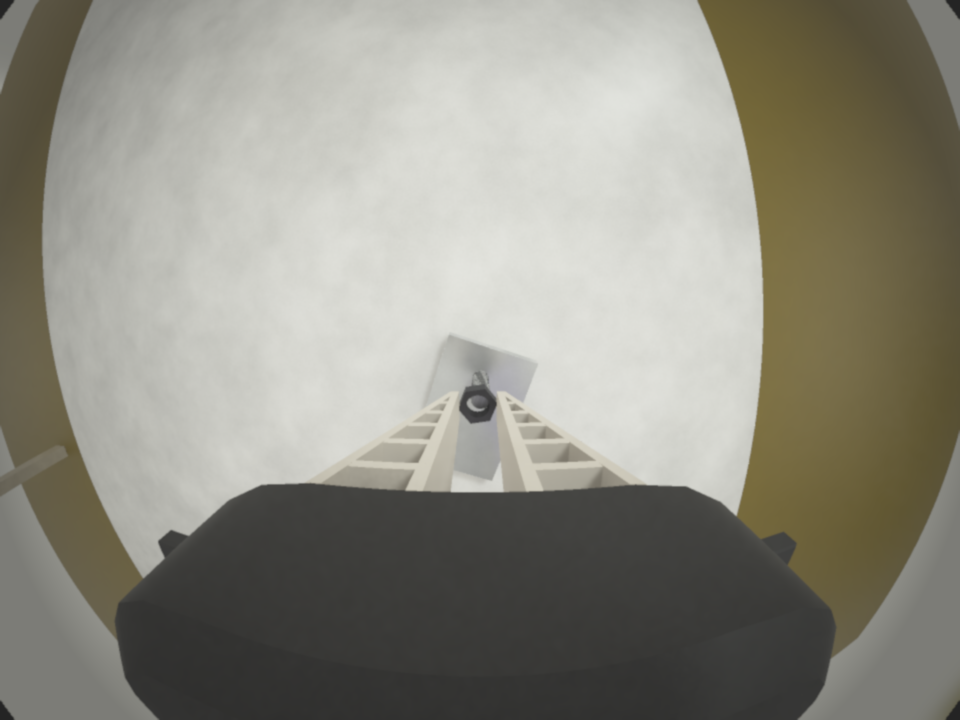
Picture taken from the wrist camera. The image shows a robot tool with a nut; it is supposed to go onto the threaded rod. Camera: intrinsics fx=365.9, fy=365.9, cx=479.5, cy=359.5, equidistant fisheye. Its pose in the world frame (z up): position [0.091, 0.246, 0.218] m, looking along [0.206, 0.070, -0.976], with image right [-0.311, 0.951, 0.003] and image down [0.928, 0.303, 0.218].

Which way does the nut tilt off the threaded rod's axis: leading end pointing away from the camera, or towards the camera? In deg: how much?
0.0°

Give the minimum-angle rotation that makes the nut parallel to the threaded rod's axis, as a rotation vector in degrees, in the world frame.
[1, 0, 0]

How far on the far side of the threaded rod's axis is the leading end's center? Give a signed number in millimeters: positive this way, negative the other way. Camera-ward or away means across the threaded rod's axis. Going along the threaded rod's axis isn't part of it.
0.0

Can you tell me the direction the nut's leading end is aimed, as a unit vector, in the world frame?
[0.01, -0.01, -1.00]
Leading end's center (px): (477,400)
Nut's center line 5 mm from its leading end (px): (477,404)
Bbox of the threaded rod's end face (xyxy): [470, 390, 490, 409]
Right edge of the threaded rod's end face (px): (490,400)
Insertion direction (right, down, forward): [0.00, -0.22, 0.98]
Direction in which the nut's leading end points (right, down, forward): [-0.02, -0.22, 0.98]
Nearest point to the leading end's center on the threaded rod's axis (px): (480,400)
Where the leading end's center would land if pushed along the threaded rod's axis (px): (477,400)
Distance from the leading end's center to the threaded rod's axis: 1.5 mm
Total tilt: 0.9°
